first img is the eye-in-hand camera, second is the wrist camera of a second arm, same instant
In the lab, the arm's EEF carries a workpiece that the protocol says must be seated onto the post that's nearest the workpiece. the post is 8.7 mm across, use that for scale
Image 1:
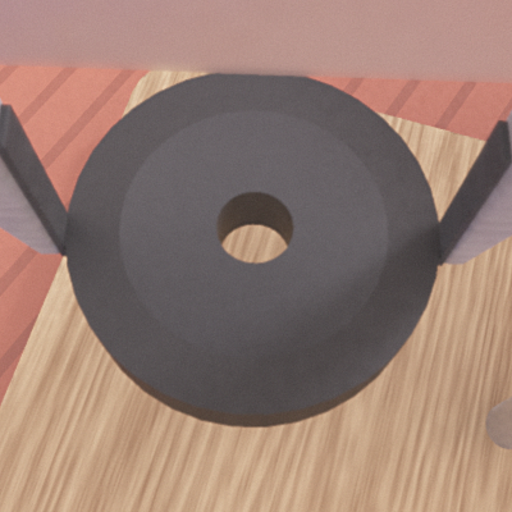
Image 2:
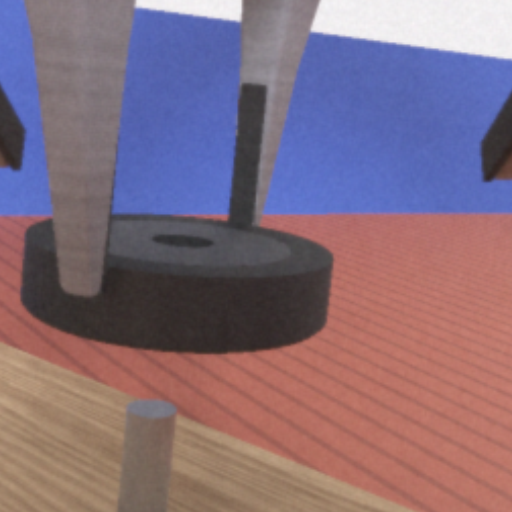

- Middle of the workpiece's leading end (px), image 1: [254, 257]
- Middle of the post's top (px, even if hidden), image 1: [238, 320]
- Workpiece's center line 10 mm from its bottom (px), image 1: [254, 230]
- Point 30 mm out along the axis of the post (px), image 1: [235, 256]
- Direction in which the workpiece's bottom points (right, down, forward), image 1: [-0.05, 0.36, 0.93]
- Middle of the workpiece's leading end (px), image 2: [176, 307]
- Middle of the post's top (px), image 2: [151, 408]
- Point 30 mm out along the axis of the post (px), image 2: [167, 239]
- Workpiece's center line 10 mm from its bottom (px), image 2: [182, 249]
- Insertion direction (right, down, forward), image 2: [-0.11, 0.99, 0.11]
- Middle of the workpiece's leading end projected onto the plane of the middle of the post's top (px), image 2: [166, 418]
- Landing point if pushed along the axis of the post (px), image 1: [253, 297]
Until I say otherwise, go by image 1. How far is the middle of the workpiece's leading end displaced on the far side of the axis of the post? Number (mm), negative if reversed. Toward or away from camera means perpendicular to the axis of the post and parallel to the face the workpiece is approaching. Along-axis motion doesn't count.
4.1
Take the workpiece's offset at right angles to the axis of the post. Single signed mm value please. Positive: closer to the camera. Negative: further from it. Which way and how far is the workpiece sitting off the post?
-4.1
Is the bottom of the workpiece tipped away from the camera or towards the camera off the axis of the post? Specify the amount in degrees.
0°
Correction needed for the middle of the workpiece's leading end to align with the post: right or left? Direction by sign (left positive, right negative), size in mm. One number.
2.6
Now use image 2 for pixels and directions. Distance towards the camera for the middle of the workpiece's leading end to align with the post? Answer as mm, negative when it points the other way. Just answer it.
-4.1
